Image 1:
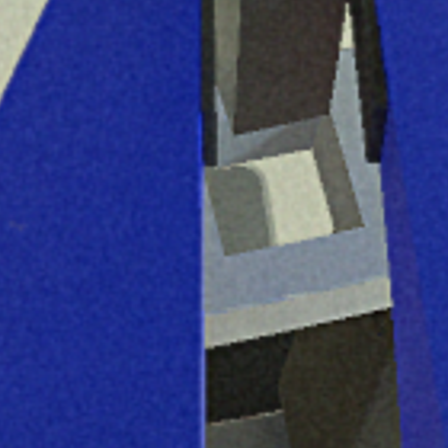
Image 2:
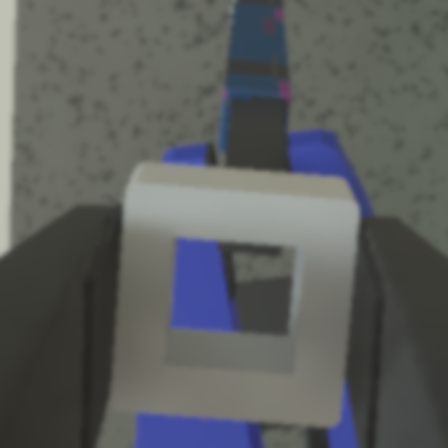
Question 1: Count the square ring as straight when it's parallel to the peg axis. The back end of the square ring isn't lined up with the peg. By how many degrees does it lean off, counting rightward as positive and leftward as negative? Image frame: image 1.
-3.1°
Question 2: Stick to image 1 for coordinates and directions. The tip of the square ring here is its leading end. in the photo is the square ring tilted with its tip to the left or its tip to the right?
right
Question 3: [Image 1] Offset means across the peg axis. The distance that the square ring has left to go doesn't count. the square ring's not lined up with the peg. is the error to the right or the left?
to the right
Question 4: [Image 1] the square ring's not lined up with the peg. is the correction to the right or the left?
to the left
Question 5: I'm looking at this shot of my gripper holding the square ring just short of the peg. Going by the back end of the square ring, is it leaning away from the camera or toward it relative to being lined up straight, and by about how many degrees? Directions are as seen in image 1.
Away from the camera, 7.3°
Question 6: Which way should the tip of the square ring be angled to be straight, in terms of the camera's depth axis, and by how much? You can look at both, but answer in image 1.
Away from the camera, 7.3°
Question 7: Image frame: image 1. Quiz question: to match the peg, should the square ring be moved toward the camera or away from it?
Toward it
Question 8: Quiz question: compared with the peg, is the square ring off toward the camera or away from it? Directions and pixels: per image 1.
Away from it
